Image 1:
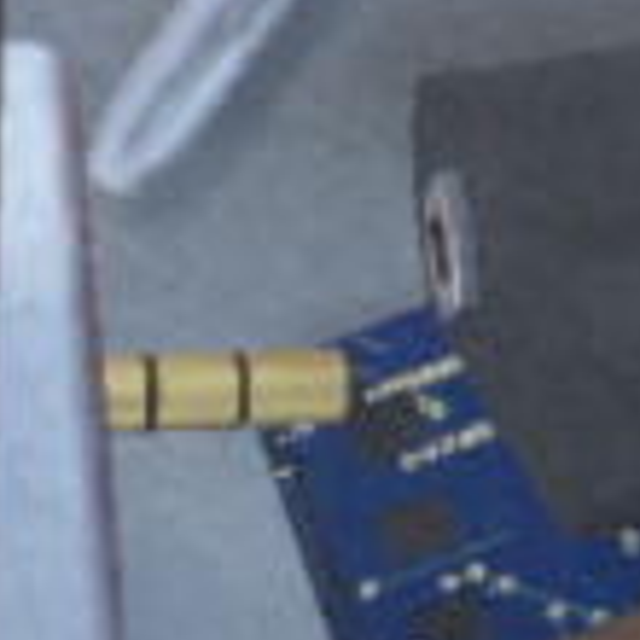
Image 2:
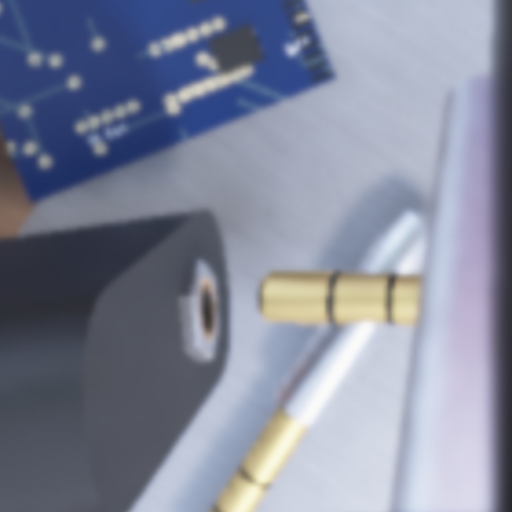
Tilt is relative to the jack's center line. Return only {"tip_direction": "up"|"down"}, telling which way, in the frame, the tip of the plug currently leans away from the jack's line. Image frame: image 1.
{"tip_direction": "down"}
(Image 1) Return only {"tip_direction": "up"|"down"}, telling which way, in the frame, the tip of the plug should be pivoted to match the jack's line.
{"tip_direction": "up"}
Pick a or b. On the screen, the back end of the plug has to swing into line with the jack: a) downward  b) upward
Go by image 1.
a
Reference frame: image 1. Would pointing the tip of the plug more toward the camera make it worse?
No
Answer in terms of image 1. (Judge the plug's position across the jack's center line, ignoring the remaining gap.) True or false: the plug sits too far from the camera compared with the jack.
False
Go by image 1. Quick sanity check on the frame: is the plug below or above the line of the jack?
Below
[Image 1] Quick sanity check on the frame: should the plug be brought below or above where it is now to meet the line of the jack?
Above
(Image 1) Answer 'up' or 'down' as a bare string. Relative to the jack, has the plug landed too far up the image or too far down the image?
down
